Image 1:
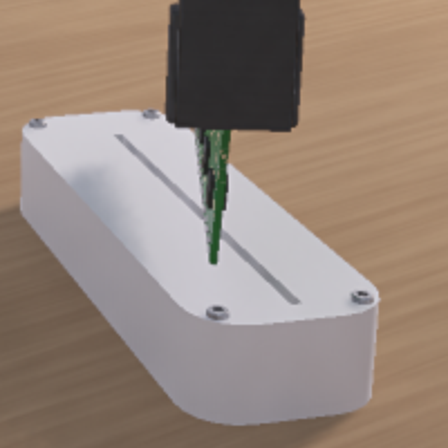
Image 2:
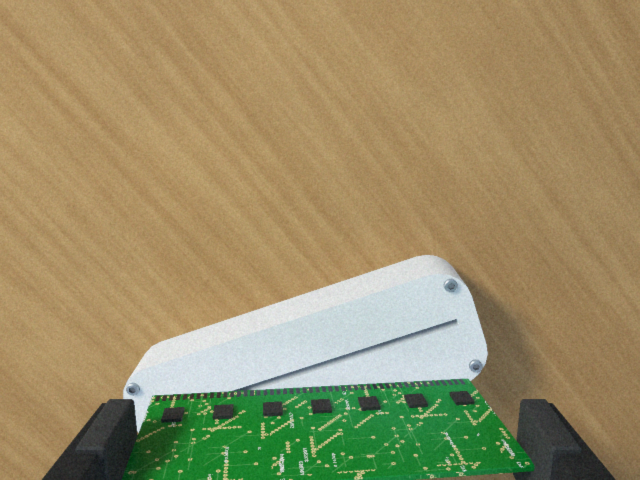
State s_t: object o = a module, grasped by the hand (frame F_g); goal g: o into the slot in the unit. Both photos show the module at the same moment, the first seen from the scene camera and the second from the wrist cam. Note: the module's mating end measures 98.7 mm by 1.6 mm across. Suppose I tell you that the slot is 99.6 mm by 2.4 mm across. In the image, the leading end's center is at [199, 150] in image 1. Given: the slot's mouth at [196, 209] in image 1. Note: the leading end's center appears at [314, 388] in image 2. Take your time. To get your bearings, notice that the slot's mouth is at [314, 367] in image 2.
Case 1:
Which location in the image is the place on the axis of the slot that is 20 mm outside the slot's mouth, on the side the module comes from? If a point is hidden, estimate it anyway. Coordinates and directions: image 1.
[200, 123]

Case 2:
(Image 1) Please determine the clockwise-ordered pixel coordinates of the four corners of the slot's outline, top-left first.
[115, 137], [124, 136], [298, 299], [287, 300]

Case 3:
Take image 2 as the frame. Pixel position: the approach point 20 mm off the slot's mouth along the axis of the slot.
[313, 399]

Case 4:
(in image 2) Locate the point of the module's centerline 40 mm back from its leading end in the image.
[330, 466]

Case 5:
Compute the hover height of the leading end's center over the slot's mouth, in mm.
14 mm

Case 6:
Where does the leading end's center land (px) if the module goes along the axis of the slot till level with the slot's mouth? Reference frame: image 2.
[315, 367]

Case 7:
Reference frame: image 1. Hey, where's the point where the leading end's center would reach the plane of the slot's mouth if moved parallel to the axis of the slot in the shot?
[196, 209]

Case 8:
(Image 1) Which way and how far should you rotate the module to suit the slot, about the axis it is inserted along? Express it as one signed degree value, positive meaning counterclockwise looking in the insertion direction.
+19°

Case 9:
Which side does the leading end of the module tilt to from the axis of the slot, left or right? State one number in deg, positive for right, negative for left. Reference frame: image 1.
-2

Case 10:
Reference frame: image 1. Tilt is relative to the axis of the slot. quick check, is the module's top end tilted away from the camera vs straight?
no

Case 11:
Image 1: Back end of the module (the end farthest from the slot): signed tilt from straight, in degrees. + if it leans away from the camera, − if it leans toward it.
-6°

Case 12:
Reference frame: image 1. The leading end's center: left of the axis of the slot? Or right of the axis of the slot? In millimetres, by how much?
0 mm

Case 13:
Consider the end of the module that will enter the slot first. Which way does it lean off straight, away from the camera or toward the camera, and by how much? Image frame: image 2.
Away from the camera, 2°

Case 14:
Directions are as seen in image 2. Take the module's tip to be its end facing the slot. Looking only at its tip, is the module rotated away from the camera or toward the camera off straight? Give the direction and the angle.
Away from the camera, 2°
